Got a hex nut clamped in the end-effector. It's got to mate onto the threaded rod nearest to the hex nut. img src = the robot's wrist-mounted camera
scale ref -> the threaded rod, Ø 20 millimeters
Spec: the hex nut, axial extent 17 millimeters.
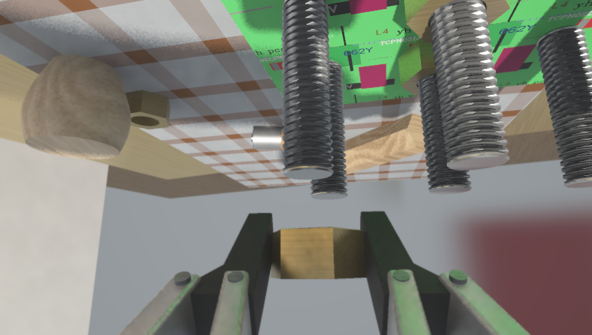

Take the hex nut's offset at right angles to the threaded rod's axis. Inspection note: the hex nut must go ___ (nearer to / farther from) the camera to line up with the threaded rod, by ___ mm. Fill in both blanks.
Nearer to, 8 mm

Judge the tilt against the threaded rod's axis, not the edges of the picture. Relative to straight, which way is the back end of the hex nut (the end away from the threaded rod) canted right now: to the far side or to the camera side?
Camera side

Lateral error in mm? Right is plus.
3 mm
